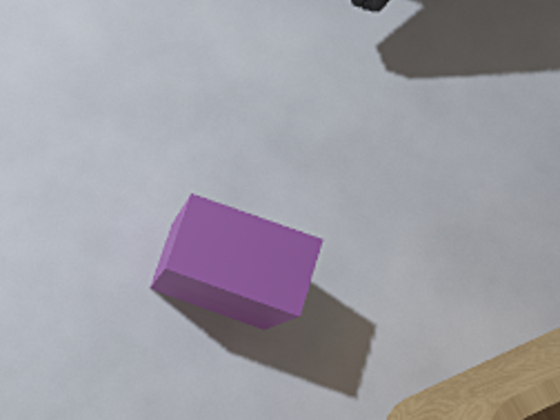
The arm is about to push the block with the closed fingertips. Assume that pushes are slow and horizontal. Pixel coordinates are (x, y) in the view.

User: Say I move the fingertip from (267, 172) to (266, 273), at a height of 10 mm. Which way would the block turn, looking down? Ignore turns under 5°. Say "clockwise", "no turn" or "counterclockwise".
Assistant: clockwise
